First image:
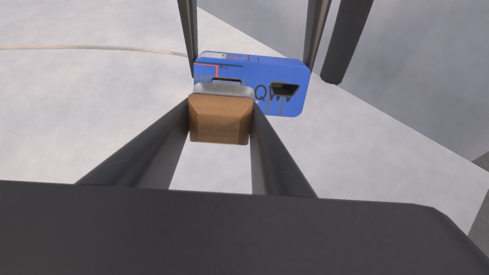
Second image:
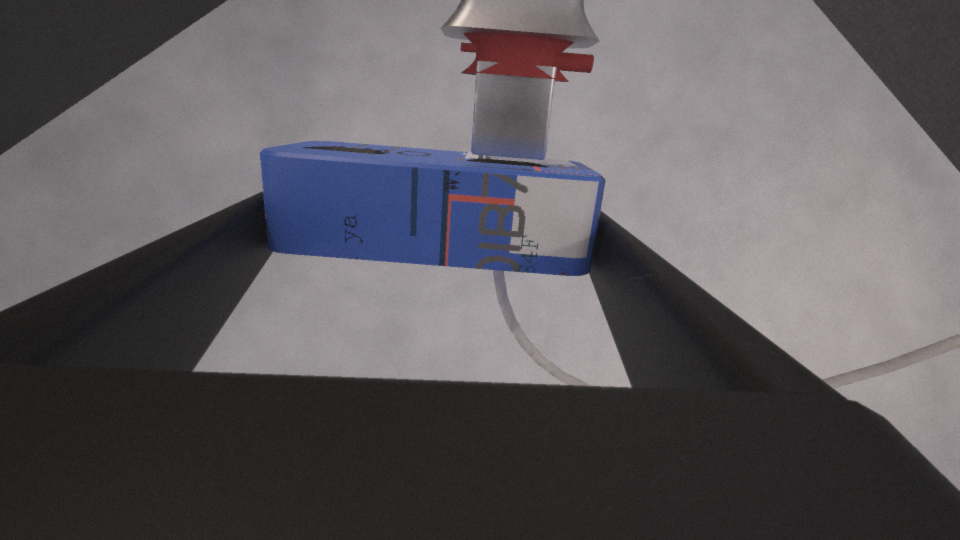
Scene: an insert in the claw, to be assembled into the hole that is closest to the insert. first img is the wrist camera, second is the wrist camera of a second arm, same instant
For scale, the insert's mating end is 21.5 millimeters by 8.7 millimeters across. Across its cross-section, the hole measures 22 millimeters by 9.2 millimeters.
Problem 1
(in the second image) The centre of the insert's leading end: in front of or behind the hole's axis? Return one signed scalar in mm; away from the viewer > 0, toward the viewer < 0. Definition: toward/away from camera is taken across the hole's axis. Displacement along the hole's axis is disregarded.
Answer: 0

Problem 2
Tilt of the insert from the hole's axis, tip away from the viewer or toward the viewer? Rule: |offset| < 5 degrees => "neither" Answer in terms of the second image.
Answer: neither

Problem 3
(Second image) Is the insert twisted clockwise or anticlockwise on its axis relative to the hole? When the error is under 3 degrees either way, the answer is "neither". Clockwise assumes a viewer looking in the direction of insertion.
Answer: neither
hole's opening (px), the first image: x=226, y=85
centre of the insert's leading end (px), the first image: x=226, y=85
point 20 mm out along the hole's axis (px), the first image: x=224, y=93
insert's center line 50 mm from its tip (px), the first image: x=221, y=111
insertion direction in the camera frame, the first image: [-0.01, -0.51, 0.86]
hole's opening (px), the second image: x=507, y=162
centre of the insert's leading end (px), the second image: x=507, y=156
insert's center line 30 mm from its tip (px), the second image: x=518, y=43
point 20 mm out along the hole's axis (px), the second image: x=513, y=89
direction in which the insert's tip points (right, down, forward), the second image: [-0.08, 0.94, 0.34]
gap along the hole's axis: 2 mm
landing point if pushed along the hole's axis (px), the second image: x=507, y=162
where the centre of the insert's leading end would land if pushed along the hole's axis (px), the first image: x=226, y=85
